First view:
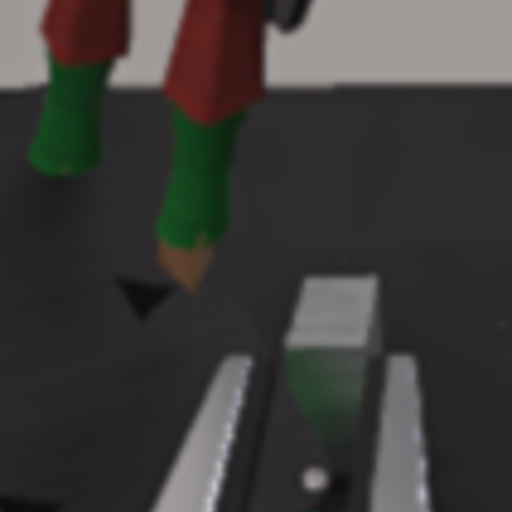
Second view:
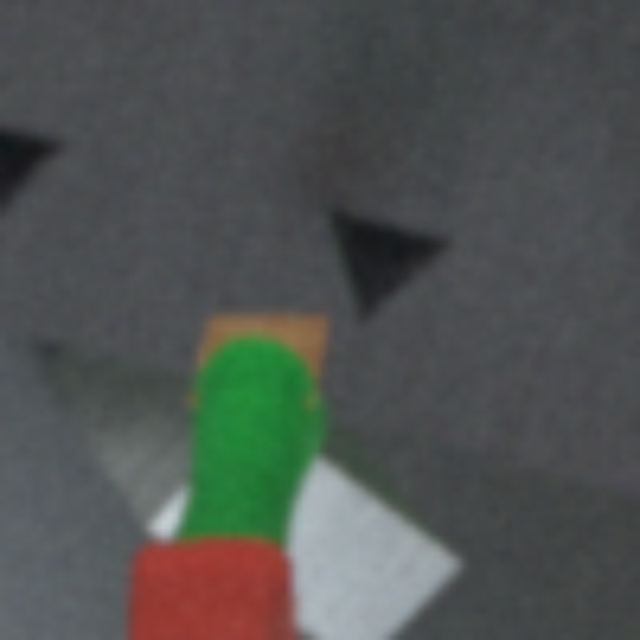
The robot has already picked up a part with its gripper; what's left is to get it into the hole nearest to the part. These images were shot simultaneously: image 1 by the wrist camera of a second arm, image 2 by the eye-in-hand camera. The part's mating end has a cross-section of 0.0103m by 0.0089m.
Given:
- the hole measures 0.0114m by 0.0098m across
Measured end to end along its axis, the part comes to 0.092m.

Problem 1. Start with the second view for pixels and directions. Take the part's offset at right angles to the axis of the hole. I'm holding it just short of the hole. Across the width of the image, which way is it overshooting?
To the left.
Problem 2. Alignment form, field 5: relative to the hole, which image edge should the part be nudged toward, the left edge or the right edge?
Right edge
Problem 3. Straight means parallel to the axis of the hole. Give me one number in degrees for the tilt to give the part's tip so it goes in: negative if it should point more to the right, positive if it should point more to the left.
-4.5°
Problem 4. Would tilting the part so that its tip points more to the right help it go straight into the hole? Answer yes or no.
yes
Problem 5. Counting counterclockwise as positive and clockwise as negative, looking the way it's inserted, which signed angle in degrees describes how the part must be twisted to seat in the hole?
-14.6°
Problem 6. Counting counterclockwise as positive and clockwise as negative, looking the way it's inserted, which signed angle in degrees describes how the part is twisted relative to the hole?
14.6°
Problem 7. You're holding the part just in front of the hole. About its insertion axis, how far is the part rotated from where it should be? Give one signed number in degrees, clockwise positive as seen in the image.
-14.6°
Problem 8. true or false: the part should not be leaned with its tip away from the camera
true
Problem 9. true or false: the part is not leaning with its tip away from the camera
false
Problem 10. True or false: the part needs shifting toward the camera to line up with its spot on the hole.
True
